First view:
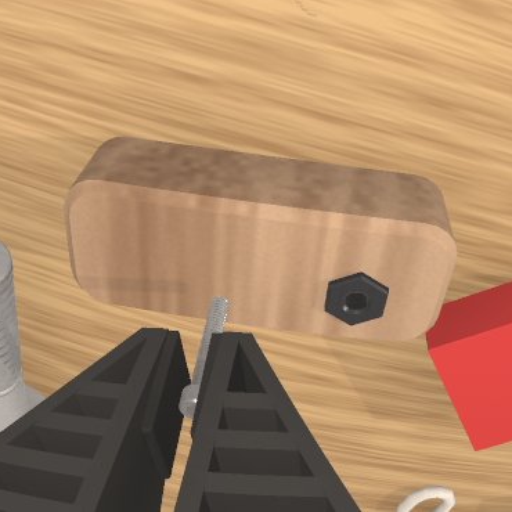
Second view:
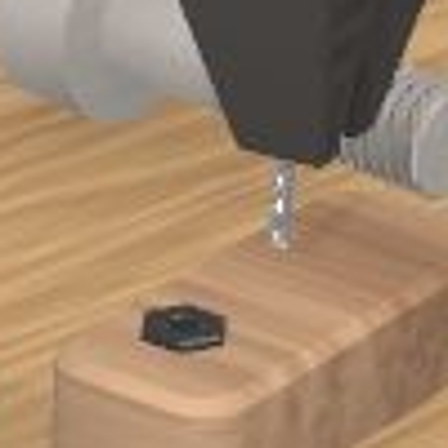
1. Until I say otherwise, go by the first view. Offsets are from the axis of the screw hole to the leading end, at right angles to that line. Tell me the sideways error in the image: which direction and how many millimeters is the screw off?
Left, 22.0 mm
